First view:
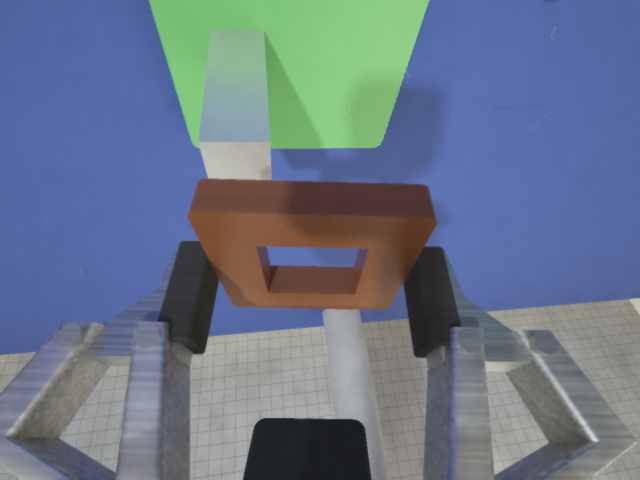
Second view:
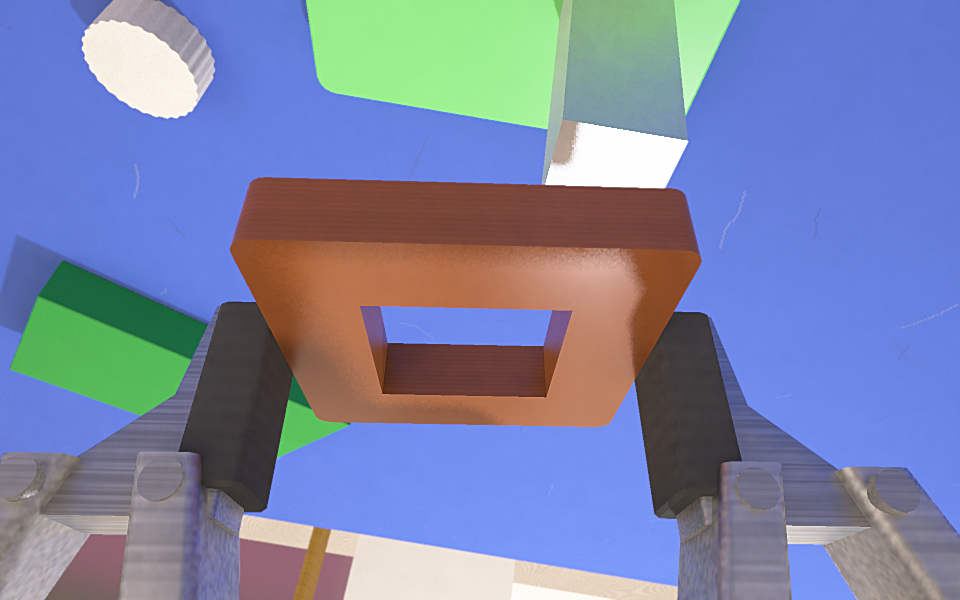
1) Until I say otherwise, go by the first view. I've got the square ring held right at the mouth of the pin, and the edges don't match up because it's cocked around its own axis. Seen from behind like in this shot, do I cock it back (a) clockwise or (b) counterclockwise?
a
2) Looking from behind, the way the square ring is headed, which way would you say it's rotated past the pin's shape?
Counterclockwise.
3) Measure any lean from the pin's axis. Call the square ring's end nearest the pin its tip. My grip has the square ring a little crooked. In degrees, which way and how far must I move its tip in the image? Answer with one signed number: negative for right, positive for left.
7°
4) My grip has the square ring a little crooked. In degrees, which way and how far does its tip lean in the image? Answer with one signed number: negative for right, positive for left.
-7°
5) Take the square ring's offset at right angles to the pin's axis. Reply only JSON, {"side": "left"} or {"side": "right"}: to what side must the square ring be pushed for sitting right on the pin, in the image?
{"side": "left"}
